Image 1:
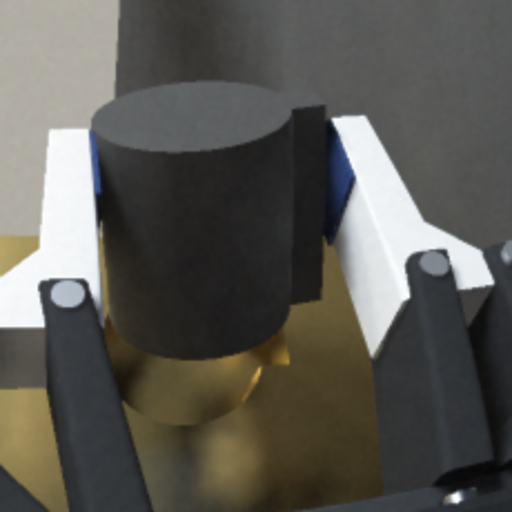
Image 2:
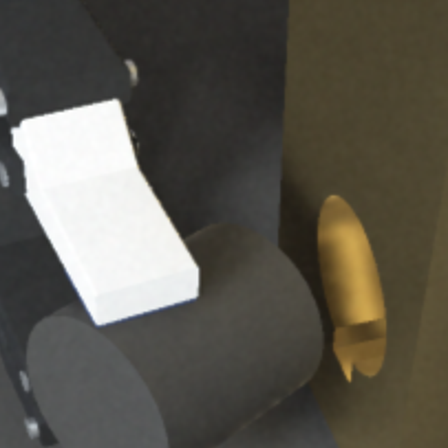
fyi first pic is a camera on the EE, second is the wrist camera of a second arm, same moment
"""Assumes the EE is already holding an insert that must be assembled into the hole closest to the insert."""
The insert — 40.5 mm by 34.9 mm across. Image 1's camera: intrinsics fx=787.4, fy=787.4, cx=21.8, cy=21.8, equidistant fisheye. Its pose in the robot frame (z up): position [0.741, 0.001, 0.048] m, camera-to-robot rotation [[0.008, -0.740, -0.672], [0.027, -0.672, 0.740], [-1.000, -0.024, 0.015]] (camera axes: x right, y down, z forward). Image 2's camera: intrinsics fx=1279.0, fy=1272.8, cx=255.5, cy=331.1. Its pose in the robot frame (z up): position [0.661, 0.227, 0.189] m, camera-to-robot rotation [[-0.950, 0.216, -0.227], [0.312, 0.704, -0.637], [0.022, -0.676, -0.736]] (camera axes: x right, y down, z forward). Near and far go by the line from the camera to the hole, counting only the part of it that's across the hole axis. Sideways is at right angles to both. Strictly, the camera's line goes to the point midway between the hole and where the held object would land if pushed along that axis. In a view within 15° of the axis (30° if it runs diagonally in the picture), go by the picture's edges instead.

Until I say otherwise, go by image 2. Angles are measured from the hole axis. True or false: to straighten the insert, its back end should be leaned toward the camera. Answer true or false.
false
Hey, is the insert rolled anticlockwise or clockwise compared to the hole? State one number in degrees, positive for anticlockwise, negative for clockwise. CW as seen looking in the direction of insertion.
+1
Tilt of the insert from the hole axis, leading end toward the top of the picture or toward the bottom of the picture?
up
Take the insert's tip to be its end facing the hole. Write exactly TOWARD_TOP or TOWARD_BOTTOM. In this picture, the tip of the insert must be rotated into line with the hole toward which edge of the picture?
TOWARD_BOTTOM
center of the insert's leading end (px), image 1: (199, 305)
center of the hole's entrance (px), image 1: (181, 348)
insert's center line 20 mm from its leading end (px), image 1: (196, 214)
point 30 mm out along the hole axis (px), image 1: (210, 280)
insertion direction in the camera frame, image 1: [-0.01, 0.74, 0.67]
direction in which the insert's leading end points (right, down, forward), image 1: [0.12, 0.97, 0.21]
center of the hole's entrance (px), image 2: (350, 286)
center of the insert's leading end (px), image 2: (250, 308)
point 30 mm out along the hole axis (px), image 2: (199, 319)
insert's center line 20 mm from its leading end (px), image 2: (176, 356)
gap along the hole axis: 20.0 mm
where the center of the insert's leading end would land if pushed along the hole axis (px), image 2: (350, 286)
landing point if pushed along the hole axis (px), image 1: (181, 348)
